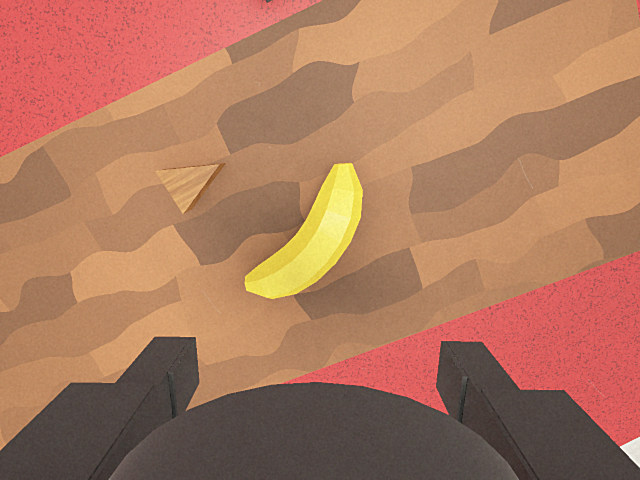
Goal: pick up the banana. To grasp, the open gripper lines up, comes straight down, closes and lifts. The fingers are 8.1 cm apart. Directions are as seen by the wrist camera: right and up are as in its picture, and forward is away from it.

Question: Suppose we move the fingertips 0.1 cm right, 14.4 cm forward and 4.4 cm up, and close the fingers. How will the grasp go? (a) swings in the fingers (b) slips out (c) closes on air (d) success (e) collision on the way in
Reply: d

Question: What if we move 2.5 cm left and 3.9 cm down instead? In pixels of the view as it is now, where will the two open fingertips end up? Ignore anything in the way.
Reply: (124, 475) and (364, 479)

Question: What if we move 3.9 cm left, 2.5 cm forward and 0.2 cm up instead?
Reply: (123, 334) and (322, 337)
